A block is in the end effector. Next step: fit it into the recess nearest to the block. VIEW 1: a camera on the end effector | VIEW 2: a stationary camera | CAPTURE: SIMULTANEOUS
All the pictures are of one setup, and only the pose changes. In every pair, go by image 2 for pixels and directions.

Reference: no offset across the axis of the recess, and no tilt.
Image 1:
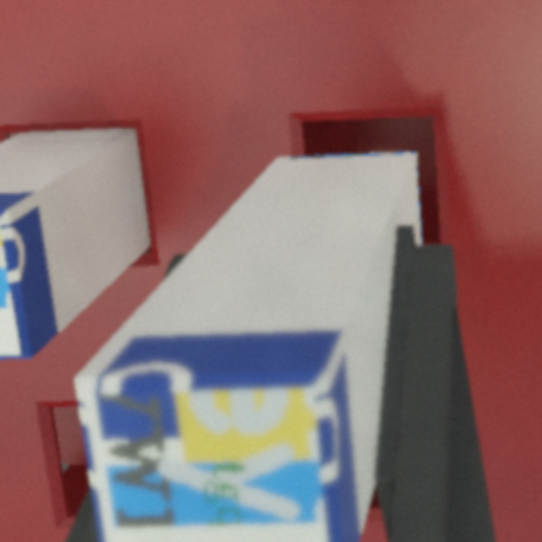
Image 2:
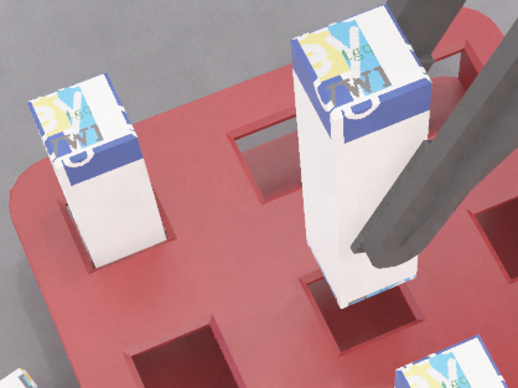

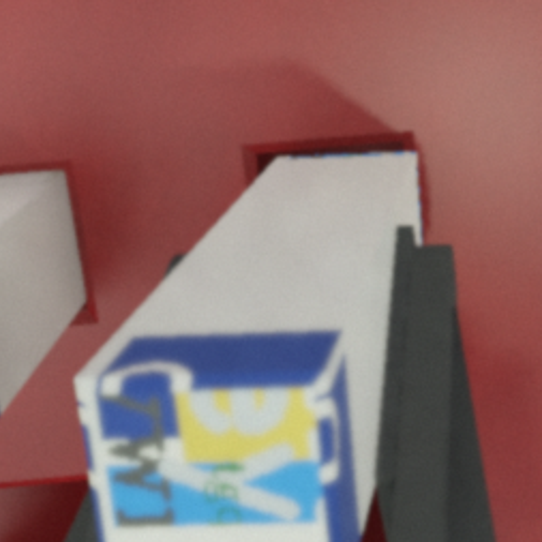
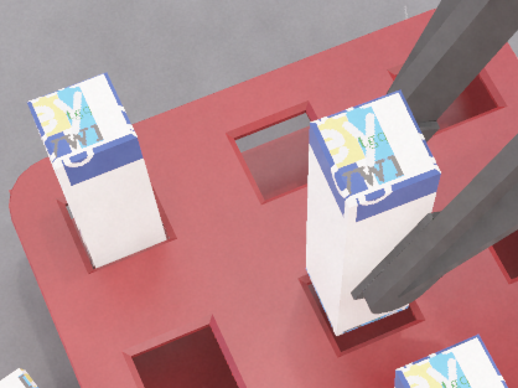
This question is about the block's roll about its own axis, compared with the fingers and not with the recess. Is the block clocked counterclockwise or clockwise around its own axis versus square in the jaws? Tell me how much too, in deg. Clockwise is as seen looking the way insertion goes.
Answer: 0°
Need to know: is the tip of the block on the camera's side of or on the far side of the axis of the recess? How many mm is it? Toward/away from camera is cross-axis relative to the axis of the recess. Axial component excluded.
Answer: 2.0 mm to the far side

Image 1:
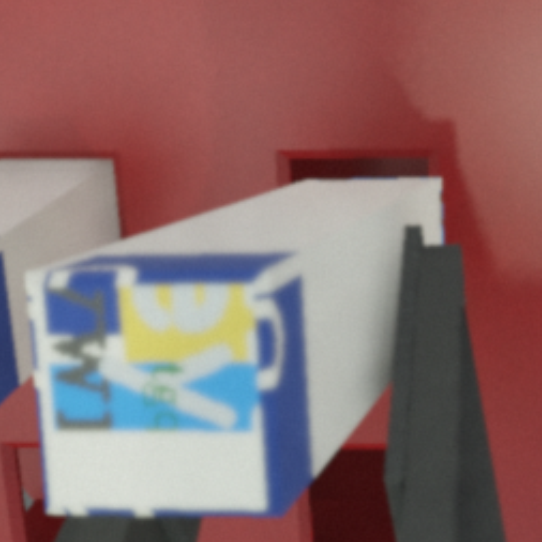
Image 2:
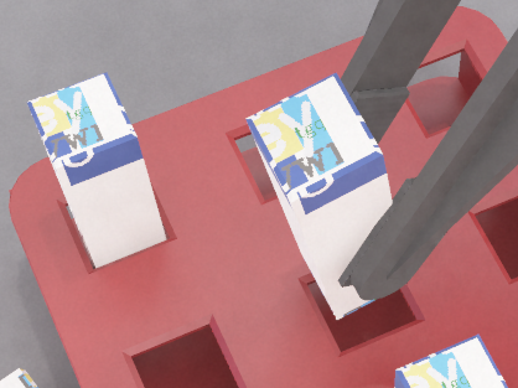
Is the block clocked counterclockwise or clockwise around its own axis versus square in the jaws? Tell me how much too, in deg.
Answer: 0°
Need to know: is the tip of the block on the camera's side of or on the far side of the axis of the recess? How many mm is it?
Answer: 3.2 mm to the far side

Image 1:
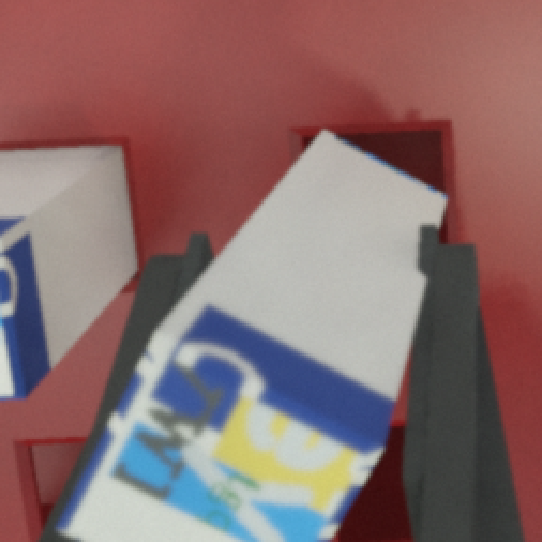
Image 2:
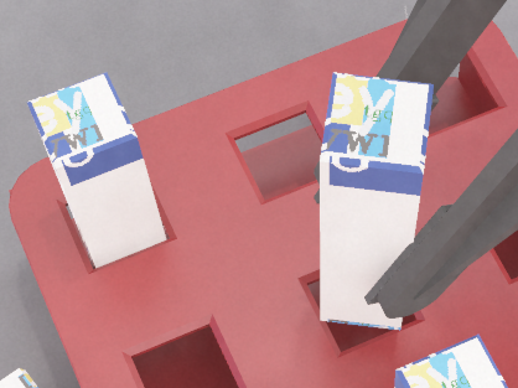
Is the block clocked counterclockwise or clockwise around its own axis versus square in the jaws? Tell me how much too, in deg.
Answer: 32° clockwise
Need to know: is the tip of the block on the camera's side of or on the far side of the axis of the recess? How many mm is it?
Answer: 2.0 mm to the camera's side

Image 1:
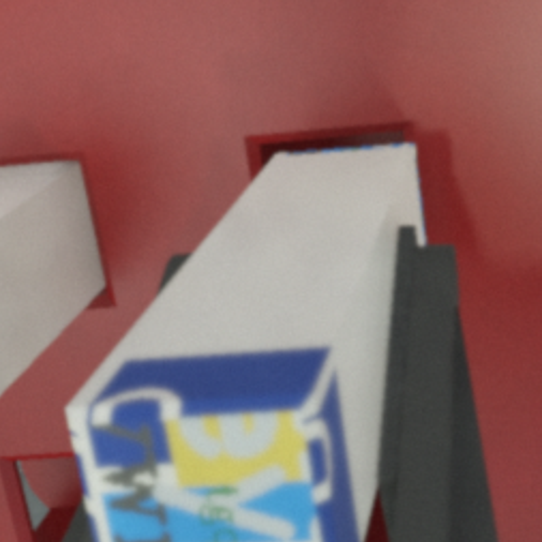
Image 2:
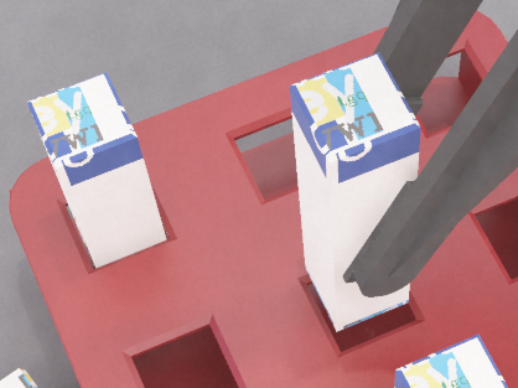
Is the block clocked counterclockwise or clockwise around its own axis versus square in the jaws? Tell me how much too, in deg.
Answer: 2° counterclockwise
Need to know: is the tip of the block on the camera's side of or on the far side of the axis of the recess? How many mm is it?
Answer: 2.2 mm to the far side
